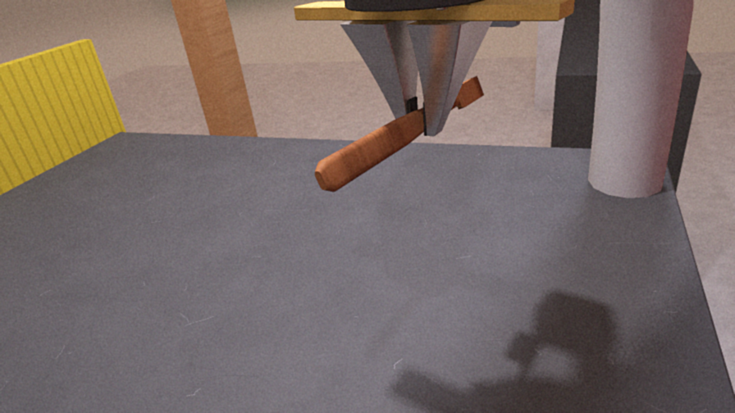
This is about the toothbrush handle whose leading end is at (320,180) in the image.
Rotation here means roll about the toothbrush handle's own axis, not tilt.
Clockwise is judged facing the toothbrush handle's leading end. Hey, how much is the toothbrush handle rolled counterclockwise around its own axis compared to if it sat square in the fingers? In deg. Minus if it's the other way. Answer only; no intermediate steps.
23
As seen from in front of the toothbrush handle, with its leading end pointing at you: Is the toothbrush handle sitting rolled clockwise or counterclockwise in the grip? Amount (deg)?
23° counterclockwise
